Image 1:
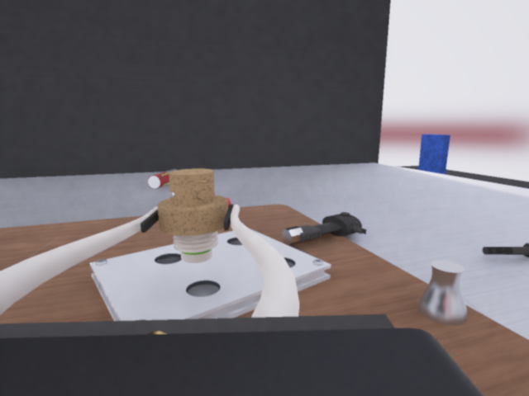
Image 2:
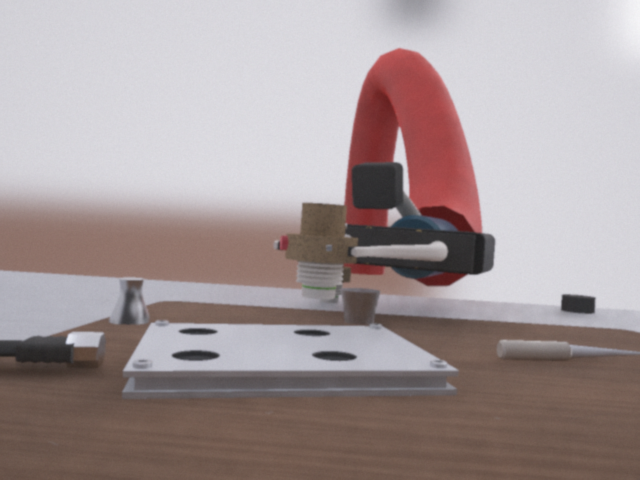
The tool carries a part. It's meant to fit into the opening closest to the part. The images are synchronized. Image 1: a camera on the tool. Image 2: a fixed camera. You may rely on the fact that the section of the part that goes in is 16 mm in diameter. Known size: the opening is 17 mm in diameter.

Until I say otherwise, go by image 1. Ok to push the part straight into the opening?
Not yet. Shift the part 2 mm right and 1 mm closer to the camera. Then guide it straight in.

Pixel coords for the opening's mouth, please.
[203, 288]

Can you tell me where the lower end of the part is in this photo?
[197, 257]

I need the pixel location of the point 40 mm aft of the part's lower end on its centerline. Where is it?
[191, 180]

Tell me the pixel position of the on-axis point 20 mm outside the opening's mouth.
[201, 252]

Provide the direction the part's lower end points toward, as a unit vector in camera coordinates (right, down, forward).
[0.02, 0.98, 0.21]

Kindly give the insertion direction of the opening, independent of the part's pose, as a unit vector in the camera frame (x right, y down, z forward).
[0.00, 0.98, 0.21]

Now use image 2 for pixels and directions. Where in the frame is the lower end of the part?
[318, 297]

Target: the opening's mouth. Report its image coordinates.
[312, 332]

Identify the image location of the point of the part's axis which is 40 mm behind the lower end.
[323, 213]

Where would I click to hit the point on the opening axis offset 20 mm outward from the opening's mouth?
[314, 291]

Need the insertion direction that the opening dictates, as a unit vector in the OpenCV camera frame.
[-0.05, 1.00, 0.02]

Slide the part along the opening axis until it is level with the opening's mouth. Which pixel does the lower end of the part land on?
[316, 333]

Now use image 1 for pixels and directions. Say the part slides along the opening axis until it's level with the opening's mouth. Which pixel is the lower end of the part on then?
[198, 288]
